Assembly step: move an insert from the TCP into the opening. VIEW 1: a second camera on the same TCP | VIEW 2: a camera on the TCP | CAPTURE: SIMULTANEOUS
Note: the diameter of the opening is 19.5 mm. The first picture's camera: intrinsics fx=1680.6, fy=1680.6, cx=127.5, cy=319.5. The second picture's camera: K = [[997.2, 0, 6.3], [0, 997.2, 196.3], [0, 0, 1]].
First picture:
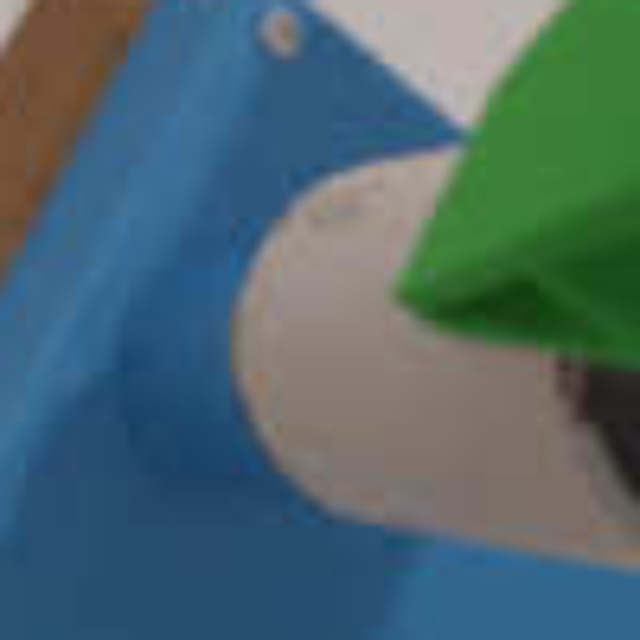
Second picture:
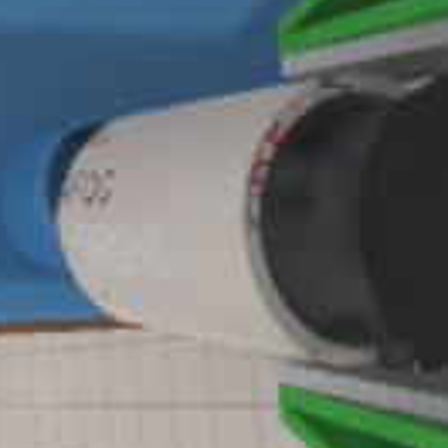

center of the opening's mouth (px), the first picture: [338, 381]
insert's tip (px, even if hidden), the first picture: [314, 345]
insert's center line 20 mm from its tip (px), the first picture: [445, 343]
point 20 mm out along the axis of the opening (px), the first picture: [491, 403]
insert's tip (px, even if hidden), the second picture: [107, 218]
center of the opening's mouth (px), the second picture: [107, 187]
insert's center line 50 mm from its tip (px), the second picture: [352, 219]
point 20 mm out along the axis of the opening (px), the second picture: [183, 163]
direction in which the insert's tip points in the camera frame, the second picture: [-0.39, 0.02, 0.92]
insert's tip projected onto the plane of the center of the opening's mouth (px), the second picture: [103, 219]
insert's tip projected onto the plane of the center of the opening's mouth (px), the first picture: [306, 344]
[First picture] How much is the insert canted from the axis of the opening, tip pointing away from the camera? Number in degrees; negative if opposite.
6
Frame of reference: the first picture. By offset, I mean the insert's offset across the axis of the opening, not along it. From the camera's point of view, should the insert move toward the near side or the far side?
Toward the far side.
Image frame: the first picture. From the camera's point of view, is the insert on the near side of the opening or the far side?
The near side.
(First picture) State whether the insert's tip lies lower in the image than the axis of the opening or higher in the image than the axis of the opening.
higher
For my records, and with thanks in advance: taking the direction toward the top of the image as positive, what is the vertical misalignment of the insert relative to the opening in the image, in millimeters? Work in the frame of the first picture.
+3 mm
